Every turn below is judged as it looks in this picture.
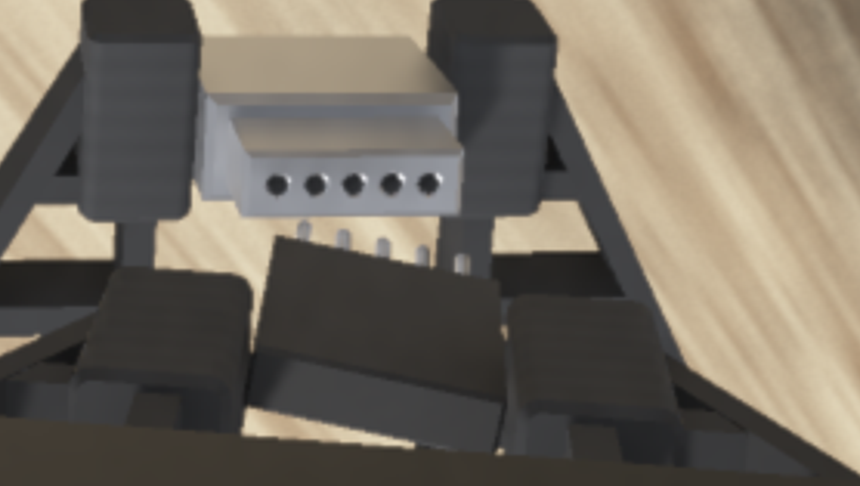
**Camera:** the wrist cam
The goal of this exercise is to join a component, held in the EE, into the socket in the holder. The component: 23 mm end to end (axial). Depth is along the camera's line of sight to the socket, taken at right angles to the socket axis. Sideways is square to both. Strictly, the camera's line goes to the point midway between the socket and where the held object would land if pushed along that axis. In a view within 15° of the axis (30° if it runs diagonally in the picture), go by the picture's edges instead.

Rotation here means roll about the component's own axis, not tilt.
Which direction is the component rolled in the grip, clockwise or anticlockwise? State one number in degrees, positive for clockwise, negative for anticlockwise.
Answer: 8
